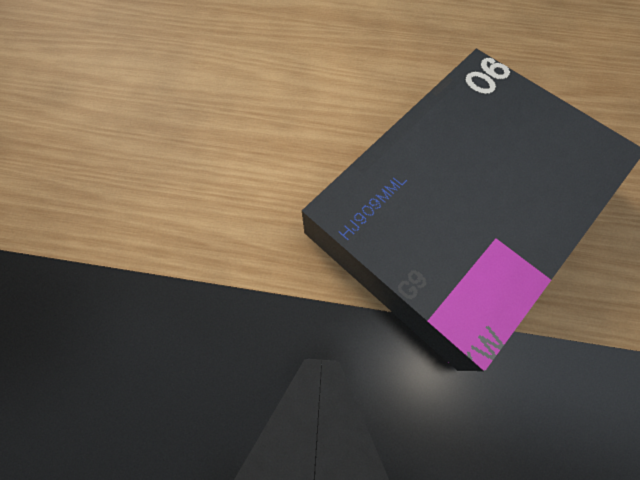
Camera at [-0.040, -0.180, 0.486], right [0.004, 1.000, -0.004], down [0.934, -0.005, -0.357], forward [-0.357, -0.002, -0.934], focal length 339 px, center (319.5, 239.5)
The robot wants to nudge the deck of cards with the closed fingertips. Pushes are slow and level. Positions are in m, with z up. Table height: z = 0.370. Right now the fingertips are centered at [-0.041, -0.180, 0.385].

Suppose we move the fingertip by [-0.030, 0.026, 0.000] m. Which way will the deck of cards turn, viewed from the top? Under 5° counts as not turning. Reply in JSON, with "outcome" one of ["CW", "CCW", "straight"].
{"outcome": "straight"}

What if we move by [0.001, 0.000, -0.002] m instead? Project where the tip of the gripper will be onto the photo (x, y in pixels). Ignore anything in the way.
[321, 369]

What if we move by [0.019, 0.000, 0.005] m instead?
[321, 450]

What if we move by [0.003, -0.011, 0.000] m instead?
[283, 380]
